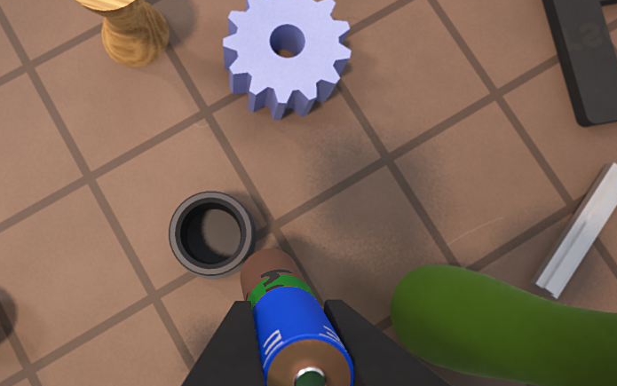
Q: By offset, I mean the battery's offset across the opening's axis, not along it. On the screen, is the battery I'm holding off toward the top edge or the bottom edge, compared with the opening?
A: bottom
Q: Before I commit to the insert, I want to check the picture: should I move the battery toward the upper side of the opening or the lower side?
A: Move it toward the upper side in the picture.
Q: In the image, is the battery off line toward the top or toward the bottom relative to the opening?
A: Toward the bottom
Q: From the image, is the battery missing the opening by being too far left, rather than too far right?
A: No
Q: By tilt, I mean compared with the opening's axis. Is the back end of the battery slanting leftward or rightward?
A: It slants rightward.
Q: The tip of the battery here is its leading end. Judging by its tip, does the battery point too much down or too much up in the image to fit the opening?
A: up
